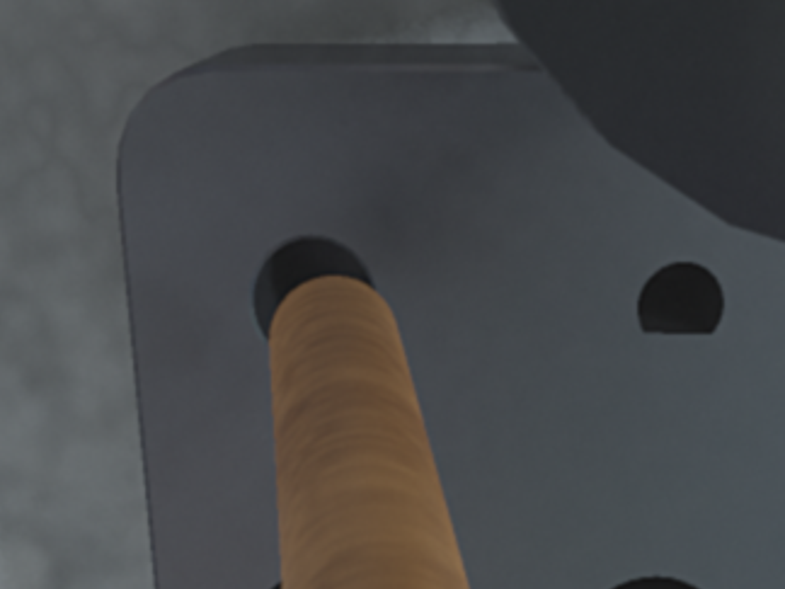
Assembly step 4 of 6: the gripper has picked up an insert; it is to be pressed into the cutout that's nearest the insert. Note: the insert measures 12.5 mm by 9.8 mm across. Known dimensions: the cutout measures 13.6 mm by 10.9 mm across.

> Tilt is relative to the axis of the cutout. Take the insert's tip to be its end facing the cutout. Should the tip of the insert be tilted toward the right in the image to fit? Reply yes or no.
yes
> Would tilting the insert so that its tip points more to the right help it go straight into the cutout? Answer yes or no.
yes
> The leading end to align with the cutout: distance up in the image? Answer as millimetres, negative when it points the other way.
-1.5
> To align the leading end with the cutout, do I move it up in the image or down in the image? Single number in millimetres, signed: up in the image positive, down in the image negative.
-1.5
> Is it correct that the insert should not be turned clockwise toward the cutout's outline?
Yes
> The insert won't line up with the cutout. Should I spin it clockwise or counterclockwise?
Spin it 2° counterclockwise.
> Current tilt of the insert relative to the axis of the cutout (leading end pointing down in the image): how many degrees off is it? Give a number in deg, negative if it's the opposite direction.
-4
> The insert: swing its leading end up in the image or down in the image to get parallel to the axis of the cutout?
Down
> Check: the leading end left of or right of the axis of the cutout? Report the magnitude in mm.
Right, 4.9 mm
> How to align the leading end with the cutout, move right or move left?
Left
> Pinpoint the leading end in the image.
(334, 343)
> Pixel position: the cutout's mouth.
(312, 304)
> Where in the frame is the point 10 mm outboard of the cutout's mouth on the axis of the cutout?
(302, 323)
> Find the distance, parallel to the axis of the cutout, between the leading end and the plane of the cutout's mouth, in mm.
Hard to tell when looking along the axis: roughly 17 to 37 mm. A side view would help.
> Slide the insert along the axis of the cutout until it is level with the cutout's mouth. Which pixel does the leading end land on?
(356, 290)
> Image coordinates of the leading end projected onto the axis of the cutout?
(284, 358)
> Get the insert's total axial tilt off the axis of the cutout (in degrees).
10°
